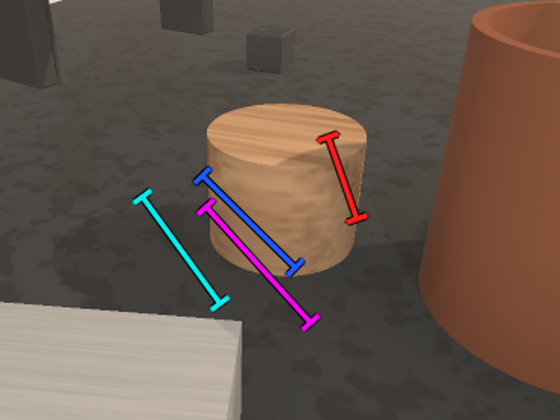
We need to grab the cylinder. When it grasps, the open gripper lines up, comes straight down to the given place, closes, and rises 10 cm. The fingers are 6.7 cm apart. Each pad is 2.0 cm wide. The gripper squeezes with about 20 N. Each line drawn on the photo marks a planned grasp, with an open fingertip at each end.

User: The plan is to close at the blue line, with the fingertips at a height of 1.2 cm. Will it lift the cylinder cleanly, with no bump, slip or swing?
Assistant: Yes.
